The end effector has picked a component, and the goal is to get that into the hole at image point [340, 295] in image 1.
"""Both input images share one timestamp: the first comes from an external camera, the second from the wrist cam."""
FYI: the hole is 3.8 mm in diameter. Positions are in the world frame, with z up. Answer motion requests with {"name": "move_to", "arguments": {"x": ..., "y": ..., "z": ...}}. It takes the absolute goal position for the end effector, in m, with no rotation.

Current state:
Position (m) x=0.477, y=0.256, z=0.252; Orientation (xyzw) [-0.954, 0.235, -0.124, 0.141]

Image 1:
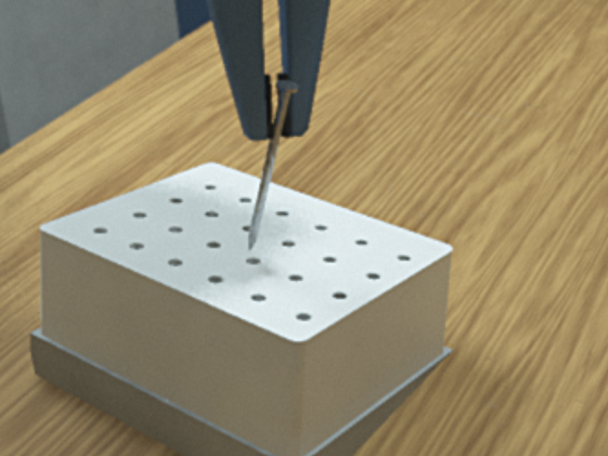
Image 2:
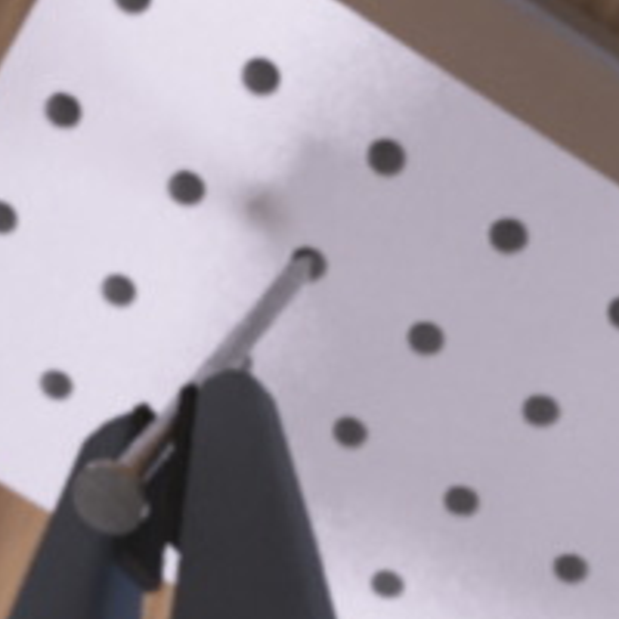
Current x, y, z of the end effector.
x=0.477, y=0.256, z=0.252
